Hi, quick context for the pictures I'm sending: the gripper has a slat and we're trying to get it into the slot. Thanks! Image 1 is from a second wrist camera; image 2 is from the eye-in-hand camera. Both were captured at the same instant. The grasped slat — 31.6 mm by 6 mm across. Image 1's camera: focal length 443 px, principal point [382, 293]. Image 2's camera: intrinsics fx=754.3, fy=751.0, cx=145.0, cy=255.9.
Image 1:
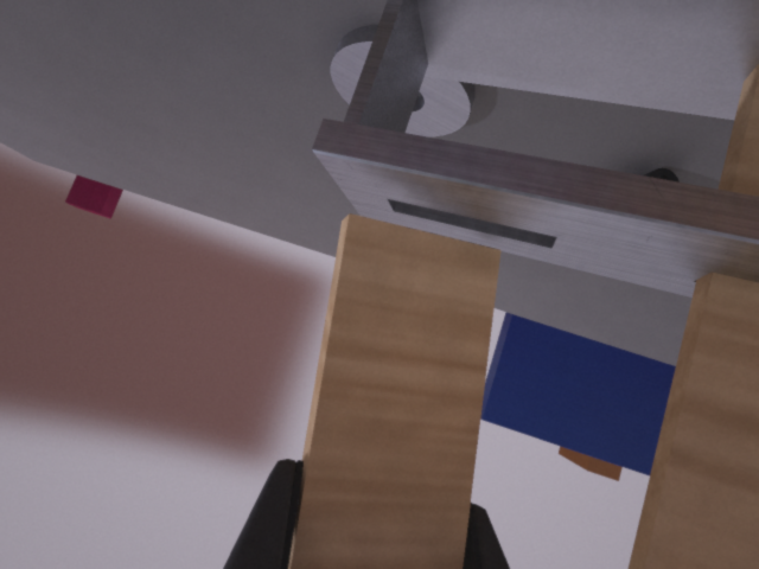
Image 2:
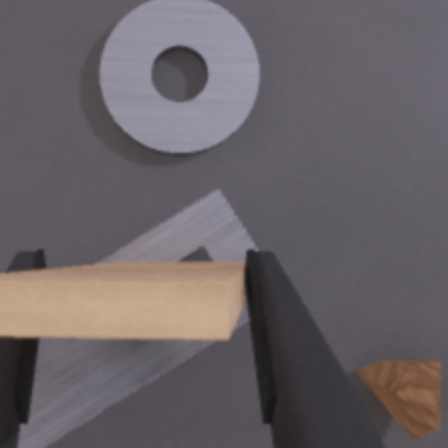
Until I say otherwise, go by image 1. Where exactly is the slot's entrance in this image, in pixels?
[468, 223]
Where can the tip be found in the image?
[423, 235]
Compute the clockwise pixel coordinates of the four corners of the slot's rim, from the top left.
[386, 198], [557, 237], [551, 248], [393, 211]
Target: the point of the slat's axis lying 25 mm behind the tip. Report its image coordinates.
[404, 362]
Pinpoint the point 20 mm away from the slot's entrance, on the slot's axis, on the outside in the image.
[437, 321]
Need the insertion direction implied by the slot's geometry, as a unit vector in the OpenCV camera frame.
[0.31, -0.94, 0.12]
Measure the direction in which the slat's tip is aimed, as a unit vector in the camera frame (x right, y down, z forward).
[0.15, -0.98, 0.12]
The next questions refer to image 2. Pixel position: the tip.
[182, 275]
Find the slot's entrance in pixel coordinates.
[153, 292]
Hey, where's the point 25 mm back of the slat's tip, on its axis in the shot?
[168, 279]
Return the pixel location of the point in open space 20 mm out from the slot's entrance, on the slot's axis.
[154, 293]
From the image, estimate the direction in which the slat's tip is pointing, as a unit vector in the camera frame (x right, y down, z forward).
[0.16, -0.01, 0.99]
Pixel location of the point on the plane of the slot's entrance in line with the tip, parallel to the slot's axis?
[181, 275]
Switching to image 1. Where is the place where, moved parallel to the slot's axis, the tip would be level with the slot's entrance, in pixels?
[429, 214]
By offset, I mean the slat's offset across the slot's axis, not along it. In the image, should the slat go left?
No
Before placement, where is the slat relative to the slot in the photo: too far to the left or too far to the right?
It's too far to the left.
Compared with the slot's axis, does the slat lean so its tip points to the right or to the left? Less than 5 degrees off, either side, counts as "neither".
left
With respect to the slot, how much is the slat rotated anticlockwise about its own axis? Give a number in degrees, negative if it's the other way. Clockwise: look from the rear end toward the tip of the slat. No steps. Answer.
-32.0
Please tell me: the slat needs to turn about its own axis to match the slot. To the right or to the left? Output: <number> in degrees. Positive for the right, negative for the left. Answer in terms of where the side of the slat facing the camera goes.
-32.0
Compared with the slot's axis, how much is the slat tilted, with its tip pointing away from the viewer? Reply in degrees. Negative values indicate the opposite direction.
-1.0
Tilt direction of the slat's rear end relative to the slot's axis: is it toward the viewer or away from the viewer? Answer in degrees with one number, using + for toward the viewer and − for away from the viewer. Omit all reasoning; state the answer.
-1.0
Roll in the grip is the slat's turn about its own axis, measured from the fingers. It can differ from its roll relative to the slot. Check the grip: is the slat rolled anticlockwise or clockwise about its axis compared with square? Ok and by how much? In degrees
0.2 degrees anticlockwise
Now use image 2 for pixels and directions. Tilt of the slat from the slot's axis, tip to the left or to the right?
right
